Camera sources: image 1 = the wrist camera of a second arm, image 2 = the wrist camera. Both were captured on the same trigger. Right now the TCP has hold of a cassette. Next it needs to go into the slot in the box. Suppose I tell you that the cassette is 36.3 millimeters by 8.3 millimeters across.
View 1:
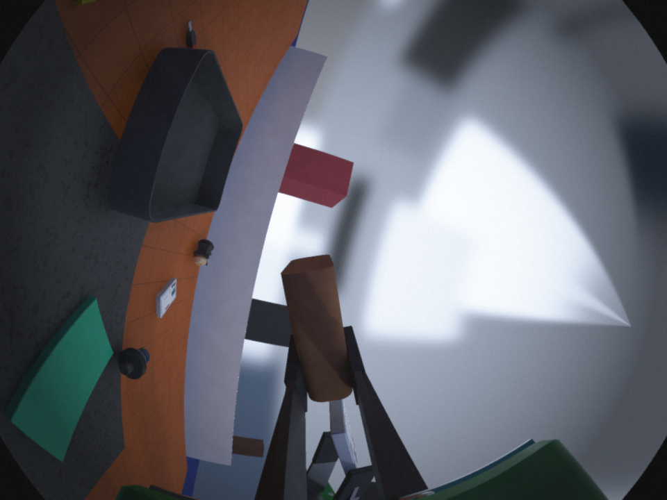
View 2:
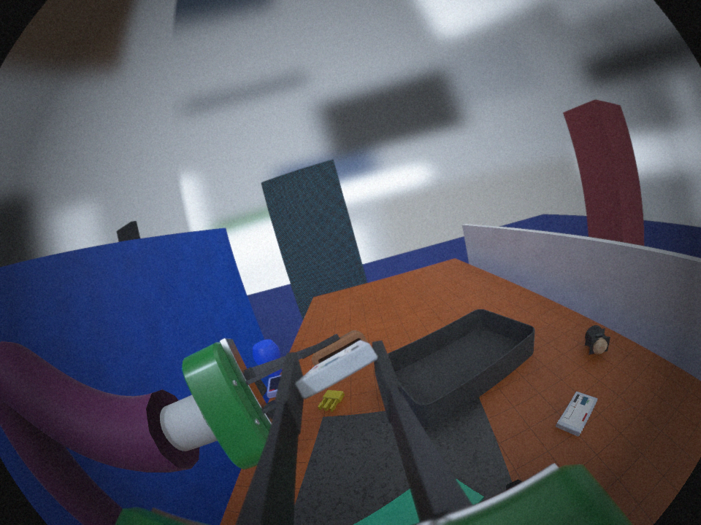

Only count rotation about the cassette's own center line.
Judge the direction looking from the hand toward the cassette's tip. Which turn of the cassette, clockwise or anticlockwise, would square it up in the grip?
clockwise
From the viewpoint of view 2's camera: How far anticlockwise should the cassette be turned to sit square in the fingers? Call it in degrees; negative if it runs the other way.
-22
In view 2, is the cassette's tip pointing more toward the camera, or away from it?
away
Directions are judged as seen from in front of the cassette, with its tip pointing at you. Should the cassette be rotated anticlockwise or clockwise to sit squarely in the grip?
anticlockwise
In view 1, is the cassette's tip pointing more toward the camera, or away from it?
toward
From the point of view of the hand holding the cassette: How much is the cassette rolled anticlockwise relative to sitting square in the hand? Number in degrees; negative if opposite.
+22
